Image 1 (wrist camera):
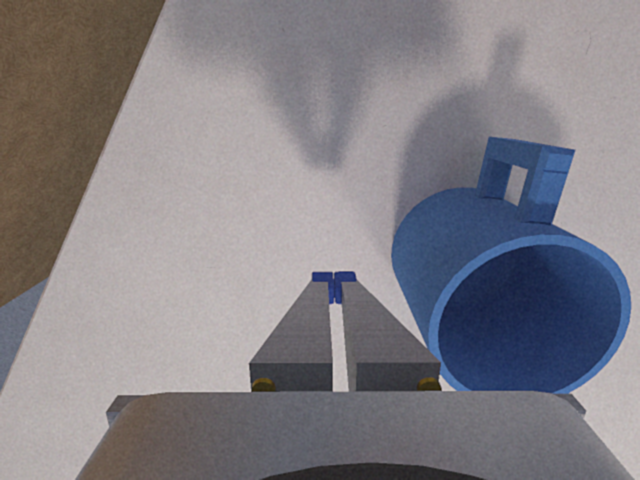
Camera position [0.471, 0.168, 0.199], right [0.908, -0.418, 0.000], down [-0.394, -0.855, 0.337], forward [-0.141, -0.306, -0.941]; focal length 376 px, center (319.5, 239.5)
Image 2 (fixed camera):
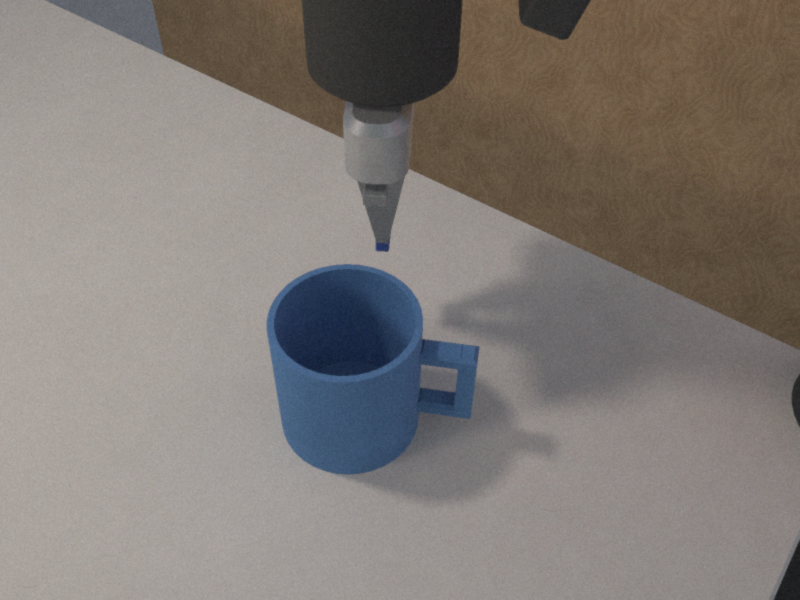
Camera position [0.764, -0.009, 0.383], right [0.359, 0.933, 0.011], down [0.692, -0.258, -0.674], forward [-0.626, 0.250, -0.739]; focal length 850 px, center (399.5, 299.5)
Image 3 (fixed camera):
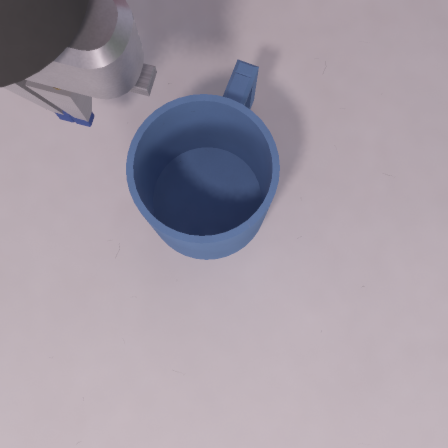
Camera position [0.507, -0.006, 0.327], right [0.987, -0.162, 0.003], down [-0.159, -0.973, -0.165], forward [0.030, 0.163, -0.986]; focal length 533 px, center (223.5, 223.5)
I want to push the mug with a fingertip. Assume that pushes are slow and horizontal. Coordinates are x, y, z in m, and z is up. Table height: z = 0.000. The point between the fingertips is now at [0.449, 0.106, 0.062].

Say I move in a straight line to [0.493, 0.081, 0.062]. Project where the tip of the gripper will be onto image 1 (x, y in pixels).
[458, 288]

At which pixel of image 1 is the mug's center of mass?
[482, 265]

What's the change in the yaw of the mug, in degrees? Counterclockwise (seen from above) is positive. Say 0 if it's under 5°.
0
